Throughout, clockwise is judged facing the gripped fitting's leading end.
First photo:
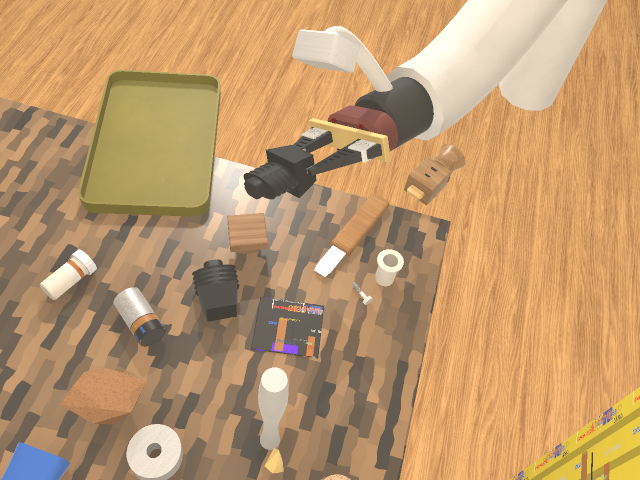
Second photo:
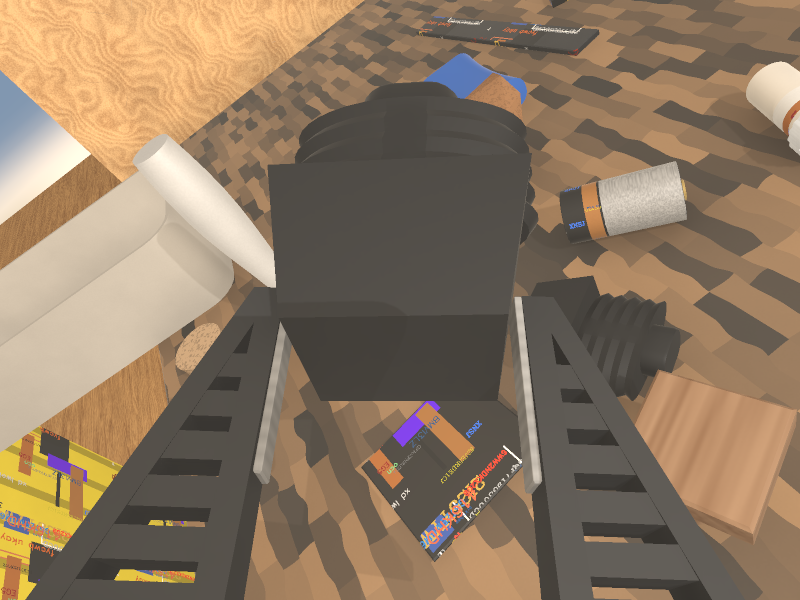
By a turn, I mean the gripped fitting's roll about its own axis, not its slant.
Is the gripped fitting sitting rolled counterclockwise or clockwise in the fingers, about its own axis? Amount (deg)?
6 degrees clockwise

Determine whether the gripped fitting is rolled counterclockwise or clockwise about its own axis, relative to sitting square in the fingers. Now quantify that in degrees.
6 degrees clockwise
